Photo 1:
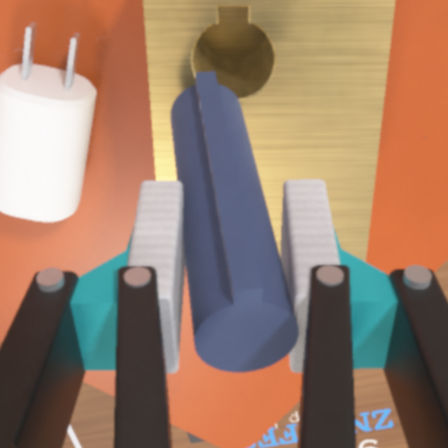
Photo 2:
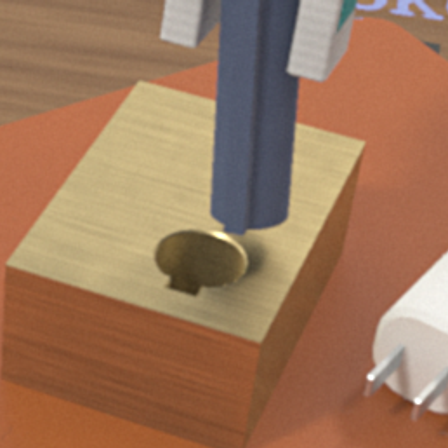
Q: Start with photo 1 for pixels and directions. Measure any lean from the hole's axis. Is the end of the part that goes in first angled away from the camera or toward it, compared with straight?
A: toward
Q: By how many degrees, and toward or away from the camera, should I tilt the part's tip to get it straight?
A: 9 degrees, away from the camera.
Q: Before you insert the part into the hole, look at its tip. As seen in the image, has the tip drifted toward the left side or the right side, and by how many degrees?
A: The left side, 7 degrees
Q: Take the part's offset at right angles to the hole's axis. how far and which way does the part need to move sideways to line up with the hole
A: 6.6 mm right
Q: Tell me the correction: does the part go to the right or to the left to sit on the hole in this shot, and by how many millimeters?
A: To the right, 6.6 millimeters
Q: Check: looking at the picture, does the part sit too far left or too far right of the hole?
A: Too far left
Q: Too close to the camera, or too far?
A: Too far.
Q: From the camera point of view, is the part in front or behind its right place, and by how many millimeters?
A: Behind, 12.1 mm
